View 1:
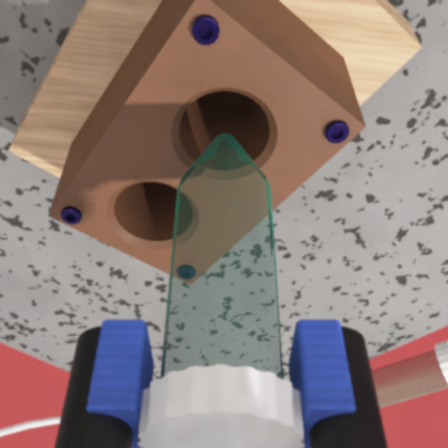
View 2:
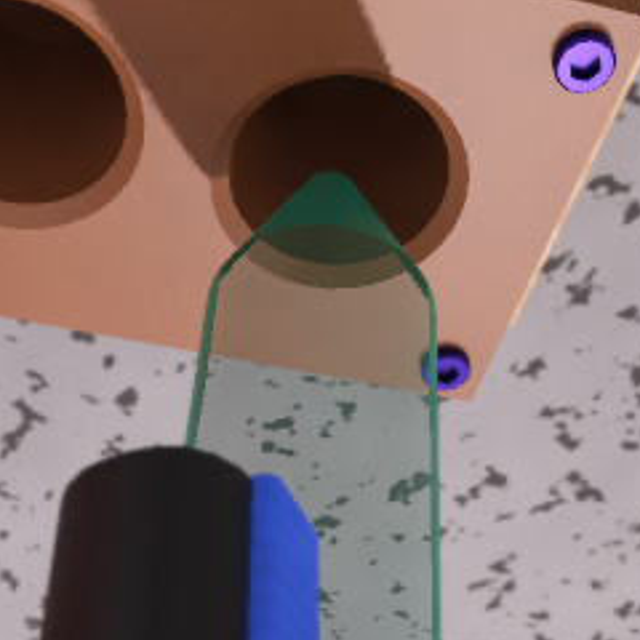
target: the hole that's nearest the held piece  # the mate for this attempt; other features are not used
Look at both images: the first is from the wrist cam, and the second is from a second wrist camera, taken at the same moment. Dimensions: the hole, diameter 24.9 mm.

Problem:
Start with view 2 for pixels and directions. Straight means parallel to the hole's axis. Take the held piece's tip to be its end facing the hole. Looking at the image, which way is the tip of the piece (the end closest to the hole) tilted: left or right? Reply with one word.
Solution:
right

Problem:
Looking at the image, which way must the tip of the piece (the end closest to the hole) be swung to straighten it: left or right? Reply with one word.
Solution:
left

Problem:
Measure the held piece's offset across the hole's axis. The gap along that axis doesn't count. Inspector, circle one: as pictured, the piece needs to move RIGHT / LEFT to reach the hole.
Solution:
Right

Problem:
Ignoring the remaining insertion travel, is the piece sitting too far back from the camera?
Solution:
Yes.

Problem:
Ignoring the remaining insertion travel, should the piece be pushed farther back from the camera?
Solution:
No.

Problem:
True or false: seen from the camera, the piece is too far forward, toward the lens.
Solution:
False
